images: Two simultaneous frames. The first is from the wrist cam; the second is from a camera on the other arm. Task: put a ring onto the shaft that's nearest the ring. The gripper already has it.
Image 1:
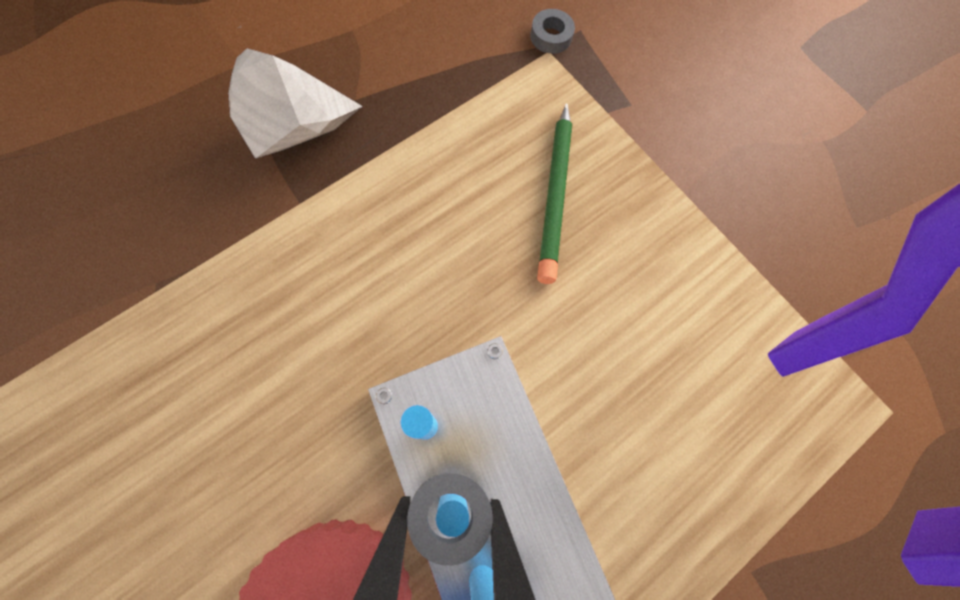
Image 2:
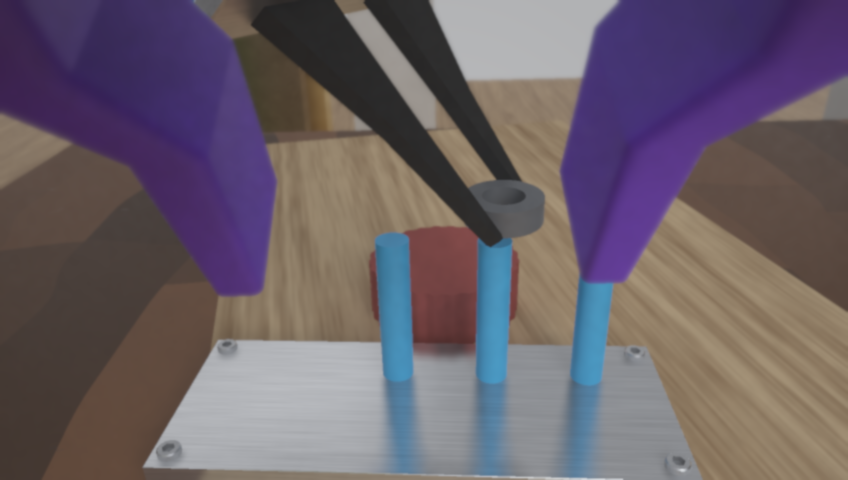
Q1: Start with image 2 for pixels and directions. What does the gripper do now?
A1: Swing the ring's back end 2° away from the viewer, pivoting on its leading end. Move the ring 2.2 mm to the left. Then slide it straight on.
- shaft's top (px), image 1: (452, 518)
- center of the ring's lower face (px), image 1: (449, 514)
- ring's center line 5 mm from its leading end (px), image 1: (449, 516)
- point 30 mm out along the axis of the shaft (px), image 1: (452, 536)
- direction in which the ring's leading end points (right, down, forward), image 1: [-0.09, 0.29, 0.95]
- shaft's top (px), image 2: (495, 240)
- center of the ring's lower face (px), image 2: (503, 220)
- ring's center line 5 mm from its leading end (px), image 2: (503, 204)
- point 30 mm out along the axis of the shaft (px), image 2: (497, 143)
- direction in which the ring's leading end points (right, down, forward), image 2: [0.03, 0.88, 0.47]
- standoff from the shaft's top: 6.6 mm
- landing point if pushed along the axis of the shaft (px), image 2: (502, 240)
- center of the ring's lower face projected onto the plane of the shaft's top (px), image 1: (449, 511)
